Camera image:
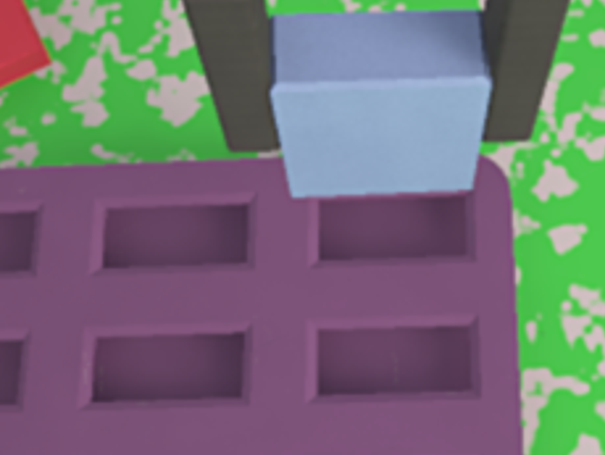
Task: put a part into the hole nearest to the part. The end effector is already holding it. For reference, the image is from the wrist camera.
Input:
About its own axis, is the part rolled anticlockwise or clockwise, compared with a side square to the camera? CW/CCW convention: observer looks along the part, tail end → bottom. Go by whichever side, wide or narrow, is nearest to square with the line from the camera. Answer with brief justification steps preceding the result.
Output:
Across its bottom, its midline runs from (296, 165) to (462, 158)
Square to the camera, that would run from (296, 162) to (462, 162)
So it's rolled about 3° anticlockwise
Answer: Anticlockwise
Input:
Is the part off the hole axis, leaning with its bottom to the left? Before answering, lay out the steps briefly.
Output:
Bottom at (380, 162)
30 mm back along its center line: (379, 61)
If it were straight, that would be at (359, 72)
The difference has a component of 22.0 px to the right
At about 6.6 px/mm, that's 22.0 / 6.6 = 3.3 mm
Its tail end leans asin(3.3 / 30) = 6° that way, so its bottom points to the left
Answer: Yes
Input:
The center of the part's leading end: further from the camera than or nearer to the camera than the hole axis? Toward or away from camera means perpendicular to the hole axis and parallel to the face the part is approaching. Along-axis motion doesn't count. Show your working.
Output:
Bottom at (380, 162), hole at (391, 225)
Gap along the axis ≈ 36.2 mm
Pushed straight in, it lands at (397, 235)
Its miss has a component of 11.5 px nearer to the camera
Scale that way ≈ 4.2 px/mm
Offset = 11.5 / 4.2 = 2.7 mm
Answer: Nearer
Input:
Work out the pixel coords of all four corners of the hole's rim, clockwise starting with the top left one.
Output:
(317, 197), (465, 192), (467, 253), (316, 259)
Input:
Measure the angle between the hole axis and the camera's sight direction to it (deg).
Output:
23 degrees
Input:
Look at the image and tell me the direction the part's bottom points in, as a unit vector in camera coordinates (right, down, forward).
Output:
[-0.06, 0.32, 0.94]
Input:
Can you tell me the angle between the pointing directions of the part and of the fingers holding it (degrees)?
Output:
0 degrees
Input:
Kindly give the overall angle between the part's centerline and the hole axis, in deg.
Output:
7 degrees
